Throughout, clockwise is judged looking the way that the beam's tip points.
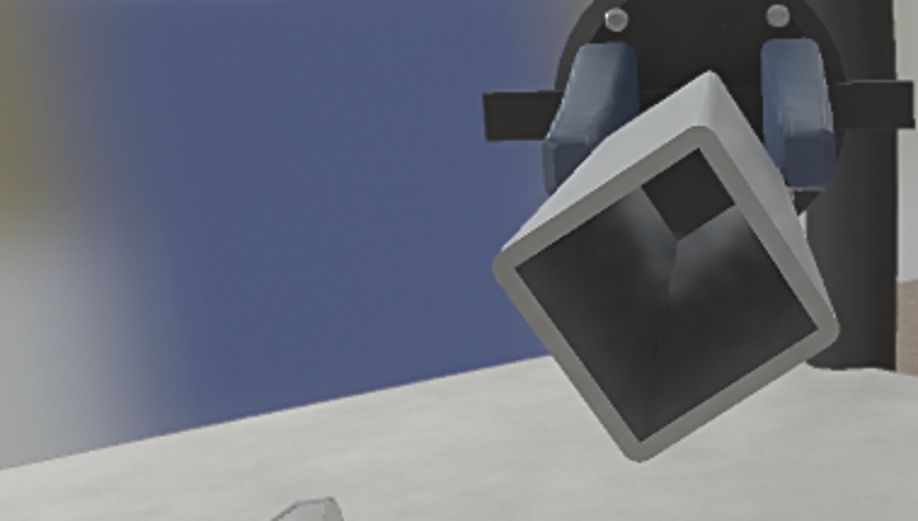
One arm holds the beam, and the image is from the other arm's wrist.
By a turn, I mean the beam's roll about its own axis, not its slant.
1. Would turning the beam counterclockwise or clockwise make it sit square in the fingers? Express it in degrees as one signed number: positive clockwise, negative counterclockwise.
-31

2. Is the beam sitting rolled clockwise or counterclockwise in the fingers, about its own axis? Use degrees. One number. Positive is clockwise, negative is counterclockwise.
31

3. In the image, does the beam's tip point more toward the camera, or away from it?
toward
